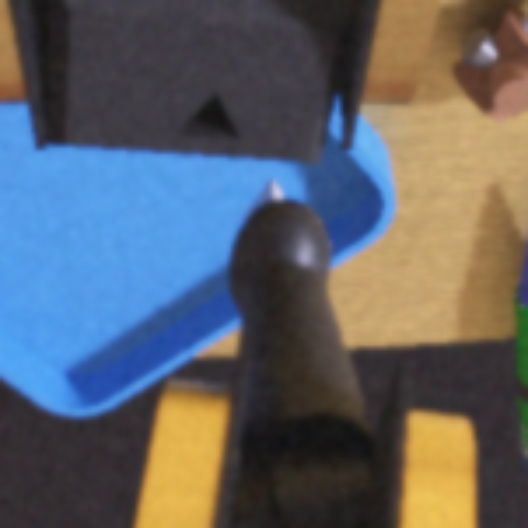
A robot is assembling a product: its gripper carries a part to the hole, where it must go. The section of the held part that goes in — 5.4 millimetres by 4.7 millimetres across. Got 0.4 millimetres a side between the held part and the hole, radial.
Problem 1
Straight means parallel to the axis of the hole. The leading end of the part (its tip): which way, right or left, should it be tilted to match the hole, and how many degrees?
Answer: Right, 3°
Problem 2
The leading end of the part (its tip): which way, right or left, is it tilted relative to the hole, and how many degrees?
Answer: Left, 3°
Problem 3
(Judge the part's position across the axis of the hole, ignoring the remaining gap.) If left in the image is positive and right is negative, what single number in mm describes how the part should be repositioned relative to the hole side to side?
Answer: +5.4 mm
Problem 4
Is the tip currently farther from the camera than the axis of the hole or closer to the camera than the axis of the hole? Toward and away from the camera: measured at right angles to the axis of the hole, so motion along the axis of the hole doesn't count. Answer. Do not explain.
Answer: farther
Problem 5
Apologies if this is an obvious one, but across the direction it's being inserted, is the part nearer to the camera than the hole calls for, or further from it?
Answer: further
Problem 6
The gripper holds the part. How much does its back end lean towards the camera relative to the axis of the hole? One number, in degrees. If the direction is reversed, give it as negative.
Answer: 7
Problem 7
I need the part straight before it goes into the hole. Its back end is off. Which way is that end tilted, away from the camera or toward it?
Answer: Toward the camera.
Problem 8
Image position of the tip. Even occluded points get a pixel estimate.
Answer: (269, 202)
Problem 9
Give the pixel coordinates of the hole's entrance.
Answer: (210, 122)
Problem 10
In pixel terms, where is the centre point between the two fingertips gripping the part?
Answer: (308, 429)
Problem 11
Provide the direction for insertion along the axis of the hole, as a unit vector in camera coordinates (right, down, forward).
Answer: [-0.02, -0.89, 0.46]
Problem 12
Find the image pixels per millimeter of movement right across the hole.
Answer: 10.2
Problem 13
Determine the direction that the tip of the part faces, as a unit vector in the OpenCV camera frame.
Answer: [-0.06, -0.82, 0.57]
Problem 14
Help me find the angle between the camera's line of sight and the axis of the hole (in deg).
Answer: 44
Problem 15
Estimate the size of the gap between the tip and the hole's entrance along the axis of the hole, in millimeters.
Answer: 5.5
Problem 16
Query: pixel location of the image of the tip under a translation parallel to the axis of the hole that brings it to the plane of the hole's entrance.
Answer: (266, 161)
